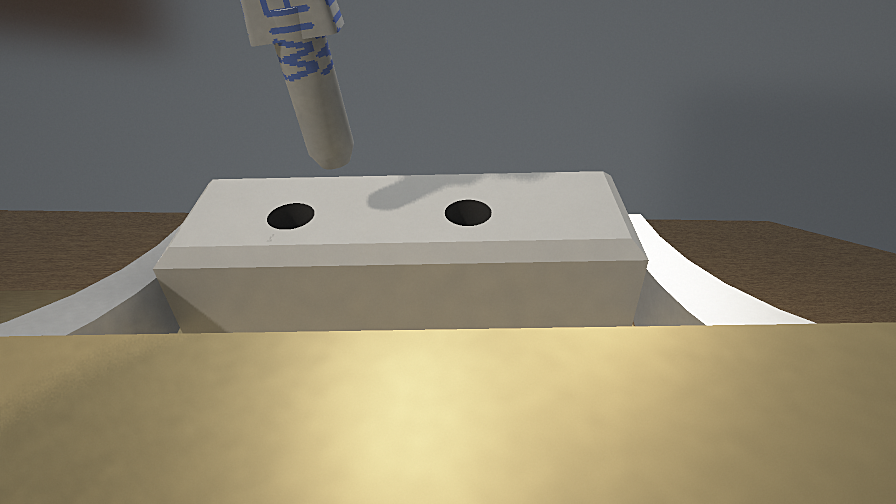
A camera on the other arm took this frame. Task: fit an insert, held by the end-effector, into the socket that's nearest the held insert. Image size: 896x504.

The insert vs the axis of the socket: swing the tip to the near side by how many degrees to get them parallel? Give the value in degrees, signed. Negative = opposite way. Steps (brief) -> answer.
Tip at (335, 162)
10 mm back along its center line: (312, 81)
If it were straight, that would be at (321, 82)
The difference has a component of 2.7 px to the far side
At about 3.35 px/mm, that's 2.7 / 3.35 = 0.8 mm
Its tail end leans asin(0.8 / 10) = 5° that way, so its tip points to the near side
Answer: -5
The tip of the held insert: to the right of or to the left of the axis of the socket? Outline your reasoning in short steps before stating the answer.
Tip at (335, 162), socket at (290, 215)
Gap along the axis ≈ 7.7 mm
Pushed straight in, it lands at (344, 214)
Its miss has a component of 52.7 px right
Scale that way ≈ 7.86 px/mm
Offset = 52.7 / 7.86 = 6.7 mm
Answer: right
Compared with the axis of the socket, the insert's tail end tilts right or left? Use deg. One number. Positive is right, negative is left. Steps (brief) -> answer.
Tip at (335, 162)
10 mm back along its center line: (312, 81)
If it were straight, that would be at (321, 82)
The difference has a component of 9.1 px left
At about 9.17 px/mm, that's 9.1 / 9.17 = 1.0 mm
Its tail end leans asin(1.0 / 10) = 6° that way, so its tip points right
Answer: -6
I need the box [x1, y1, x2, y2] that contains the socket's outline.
[267, 203, 314, 229]
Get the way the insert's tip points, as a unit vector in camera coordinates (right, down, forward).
[0.14, 0.80, 0.58]
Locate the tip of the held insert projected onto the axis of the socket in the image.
(278, 164)
